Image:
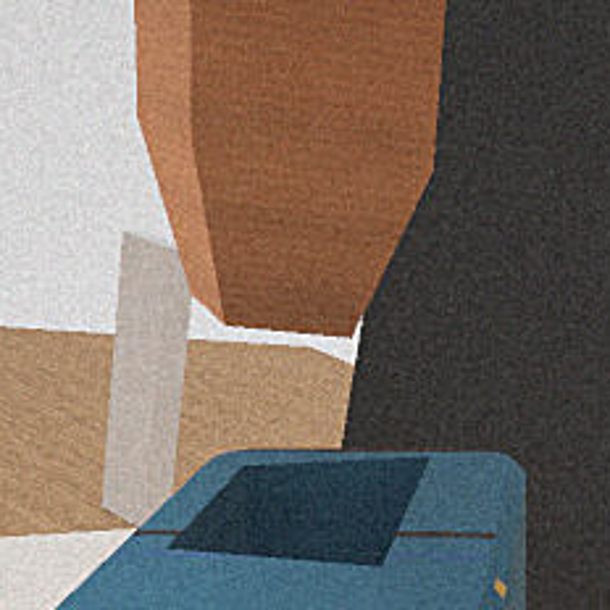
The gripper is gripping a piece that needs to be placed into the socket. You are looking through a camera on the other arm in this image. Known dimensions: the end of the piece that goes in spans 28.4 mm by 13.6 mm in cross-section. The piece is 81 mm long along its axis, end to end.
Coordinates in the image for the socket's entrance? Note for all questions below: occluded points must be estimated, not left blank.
(308, 503)
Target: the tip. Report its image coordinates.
(264, 313)
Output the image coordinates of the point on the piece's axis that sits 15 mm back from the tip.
(268, 56)
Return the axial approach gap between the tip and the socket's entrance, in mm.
11.2 mm
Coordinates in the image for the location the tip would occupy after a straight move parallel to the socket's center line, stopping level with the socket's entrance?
(280, 479)
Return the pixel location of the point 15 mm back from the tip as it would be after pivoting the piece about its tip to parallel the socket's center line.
(240, 54)
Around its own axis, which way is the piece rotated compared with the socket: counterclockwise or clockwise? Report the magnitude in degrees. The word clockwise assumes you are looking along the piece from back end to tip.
Counterclockwise, 24 deg
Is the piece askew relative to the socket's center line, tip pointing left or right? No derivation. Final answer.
Left
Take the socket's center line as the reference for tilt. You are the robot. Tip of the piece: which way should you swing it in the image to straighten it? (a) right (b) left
a
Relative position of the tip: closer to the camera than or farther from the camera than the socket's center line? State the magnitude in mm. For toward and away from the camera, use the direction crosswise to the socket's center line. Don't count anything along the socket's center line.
Farther, 7.4 mm
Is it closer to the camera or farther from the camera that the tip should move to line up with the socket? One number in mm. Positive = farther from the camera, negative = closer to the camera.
-7.4
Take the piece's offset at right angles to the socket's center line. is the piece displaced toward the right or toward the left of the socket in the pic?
toward the left
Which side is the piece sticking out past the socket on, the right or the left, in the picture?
left
